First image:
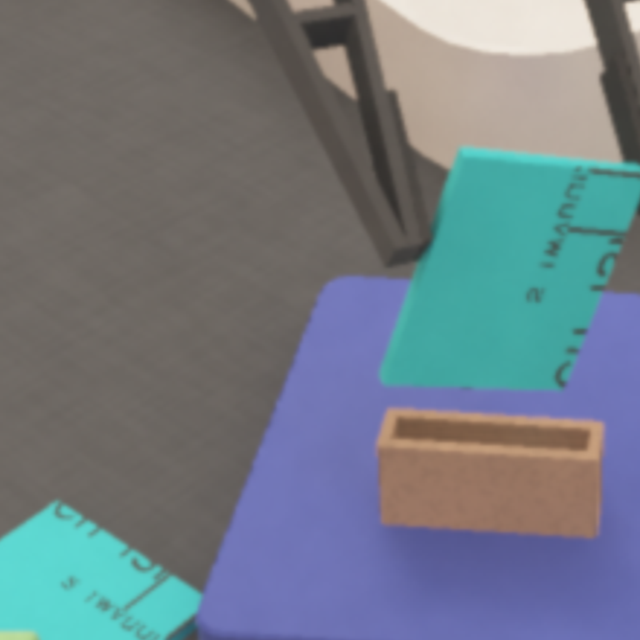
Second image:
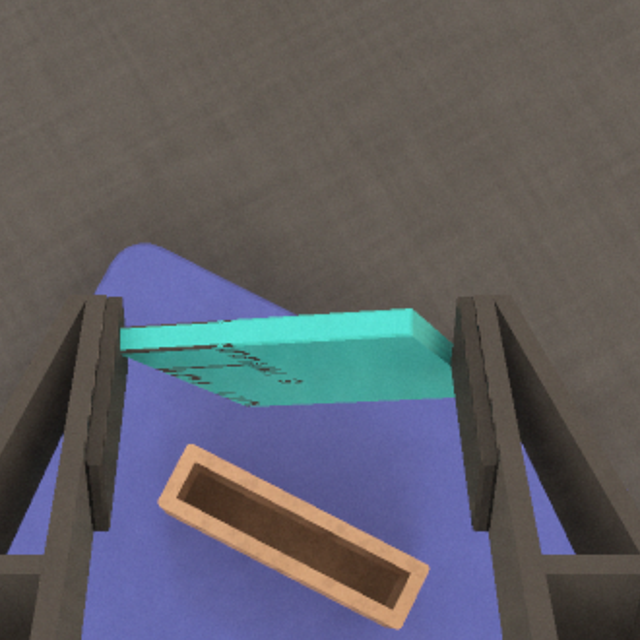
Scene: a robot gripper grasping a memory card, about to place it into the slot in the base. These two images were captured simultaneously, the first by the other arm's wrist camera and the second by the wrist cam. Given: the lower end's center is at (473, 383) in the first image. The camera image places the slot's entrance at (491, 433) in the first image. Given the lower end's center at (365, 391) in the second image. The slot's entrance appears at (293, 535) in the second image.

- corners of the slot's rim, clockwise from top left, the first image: (397, 416), (591, 428), (587, 451), (390, 438)
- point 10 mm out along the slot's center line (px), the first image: (490, 375)
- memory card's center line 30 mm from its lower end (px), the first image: (551, 174)
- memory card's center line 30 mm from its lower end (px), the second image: (267, 335)
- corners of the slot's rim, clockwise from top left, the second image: (195, 461), (411, 573), (393, 610), (176, 497)
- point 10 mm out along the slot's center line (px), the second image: (296, 530)
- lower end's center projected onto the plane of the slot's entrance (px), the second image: (351, 417)
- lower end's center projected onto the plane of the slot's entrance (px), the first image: (475, 510)
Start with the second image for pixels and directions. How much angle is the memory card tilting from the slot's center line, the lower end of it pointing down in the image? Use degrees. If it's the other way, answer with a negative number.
1
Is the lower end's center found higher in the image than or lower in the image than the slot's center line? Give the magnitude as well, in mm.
higher, 13 mm
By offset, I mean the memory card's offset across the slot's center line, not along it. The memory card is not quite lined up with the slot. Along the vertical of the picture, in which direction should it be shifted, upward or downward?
Downward
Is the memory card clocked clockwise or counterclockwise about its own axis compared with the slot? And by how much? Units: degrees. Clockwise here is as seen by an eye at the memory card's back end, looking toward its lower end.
counterclockwise, 27°
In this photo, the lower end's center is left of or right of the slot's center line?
right
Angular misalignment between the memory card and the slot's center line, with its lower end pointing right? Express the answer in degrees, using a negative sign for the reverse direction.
19
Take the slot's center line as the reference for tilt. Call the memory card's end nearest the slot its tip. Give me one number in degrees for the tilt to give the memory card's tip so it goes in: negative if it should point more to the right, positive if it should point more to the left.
+19°
